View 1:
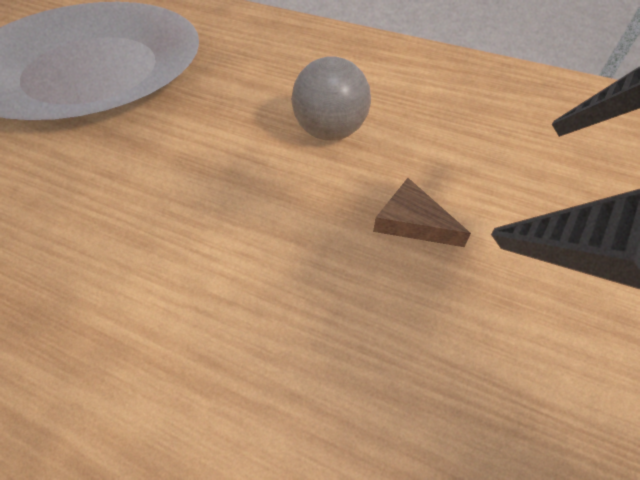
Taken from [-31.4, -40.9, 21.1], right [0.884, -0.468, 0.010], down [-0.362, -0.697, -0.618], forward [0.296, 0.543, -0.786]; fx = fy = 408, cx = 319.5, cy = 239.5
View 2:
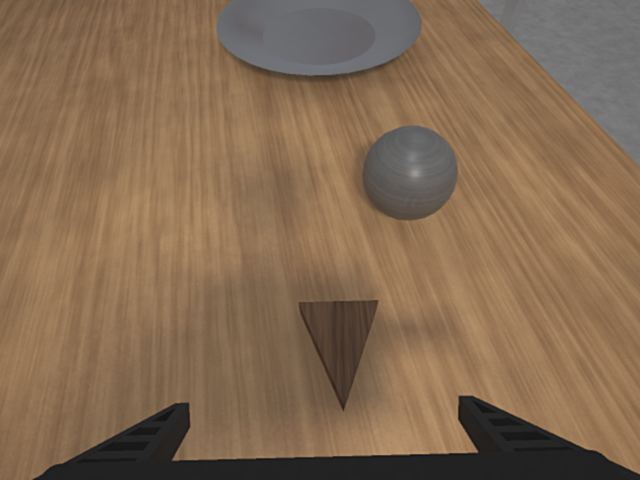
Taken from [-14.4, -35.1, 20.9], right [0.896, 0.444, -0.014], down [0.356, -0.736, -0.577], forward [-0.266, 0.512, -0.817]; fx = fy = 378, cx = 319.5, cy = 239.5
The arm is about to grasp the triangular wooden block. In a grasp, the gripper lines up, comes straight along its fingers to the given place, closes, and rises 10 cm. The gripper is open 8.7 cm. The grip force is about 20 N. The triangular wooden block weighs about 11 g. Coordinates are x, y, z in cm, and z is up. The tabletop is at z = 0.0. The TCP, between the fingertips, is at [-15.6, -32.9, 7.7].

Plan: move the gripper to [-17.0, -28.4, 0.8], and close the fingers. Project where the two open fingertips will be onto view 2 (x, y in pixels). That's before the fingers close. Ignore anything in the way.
[256, 347] and [416, 343]

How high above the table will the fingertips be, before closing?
0.8 cm

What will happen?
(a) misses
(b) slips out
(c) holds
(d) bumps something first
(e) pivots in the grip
c
